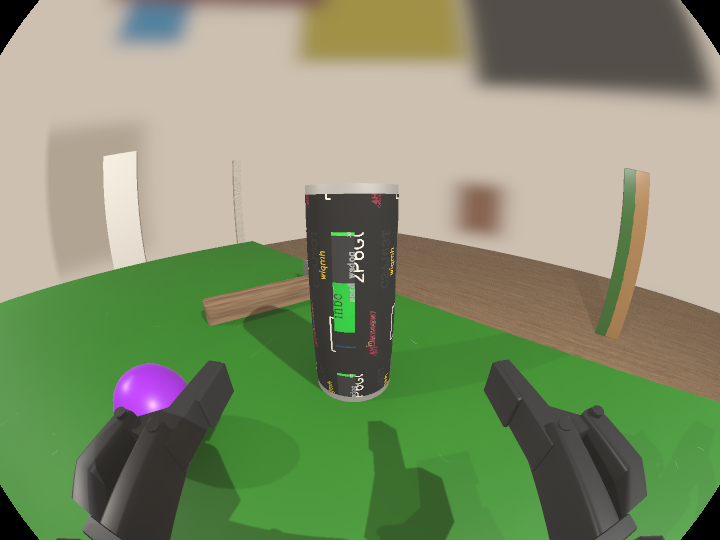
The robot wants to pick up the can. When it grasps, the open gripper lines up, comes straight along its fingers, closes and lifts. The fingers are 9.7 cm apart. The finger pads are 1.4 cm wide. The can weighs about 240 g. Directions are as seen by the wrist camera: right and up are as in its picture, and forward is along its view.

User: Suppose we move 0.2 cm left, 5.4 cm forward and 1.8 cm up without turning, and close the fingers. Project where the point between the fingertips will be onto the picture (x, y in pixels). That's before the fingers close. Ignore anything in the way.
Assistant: (355, 312)

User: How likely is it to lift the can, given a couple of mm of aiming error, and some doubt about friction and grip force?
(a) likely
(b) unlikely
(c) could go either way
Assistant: b

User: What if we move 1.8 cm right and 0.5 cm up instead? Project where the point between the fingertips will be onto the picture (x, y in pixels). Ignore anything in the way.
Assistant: (410, 373)

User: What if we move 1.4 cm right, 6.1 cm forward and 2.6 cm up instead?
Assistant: (385, 295)

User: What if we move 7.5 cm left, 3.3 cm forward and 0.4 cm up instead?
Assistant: (214, 339)

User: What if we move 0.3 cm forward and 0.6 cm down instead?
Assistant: (358, 395)

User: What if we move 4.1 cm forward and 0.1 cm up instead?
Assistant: (359, 349)

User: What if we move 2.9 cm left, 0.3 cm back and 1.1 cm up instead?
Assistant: (272, 355)

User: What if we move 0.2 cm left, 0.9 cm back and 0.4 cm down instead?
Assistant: (352, 407)
